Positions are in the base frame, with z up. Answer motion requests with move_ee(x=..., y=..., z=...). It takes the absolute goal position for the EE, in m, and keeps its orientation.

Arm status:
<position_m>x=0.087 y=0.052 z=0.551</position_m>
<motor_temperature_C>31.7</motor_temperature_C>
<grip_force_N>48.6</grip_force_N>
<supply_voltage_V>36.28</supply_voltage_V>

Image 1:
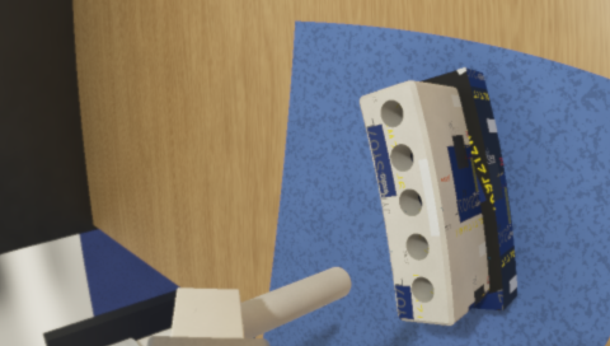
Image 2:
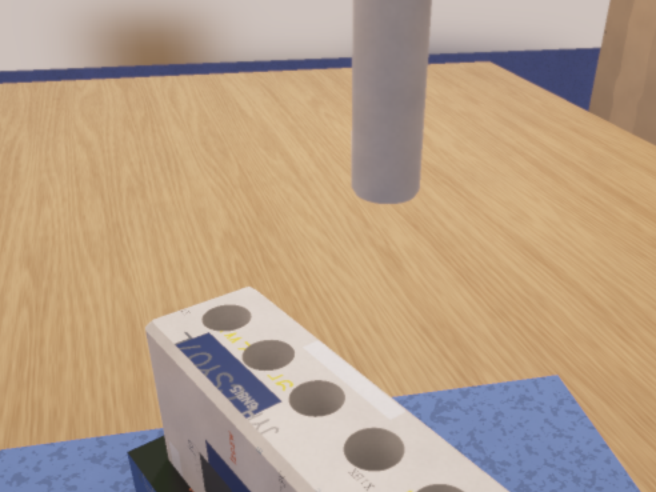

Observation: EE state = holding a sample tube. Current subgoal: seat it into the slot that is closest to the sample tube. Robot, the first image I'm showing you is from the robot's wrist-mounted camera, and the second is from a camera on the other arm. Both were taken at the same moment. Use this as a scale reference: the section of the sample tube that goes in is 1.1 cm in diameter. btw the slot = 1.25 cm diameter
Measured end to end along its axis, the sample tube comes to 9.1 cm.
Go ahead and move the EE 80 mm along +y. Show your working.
Now at x=0.087 y=0.052 z=0.551
Move by x=0.000 y=0.080 z=0.000
x: 0.087 + 0.000 = 0.087
y: 0.052 + 0.080 = 0.132
z: 0.551 + 0.000 = 0.551
So: move_ee(x=0.087, y=0.132, z=0.551)

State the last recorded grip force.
48.6 N
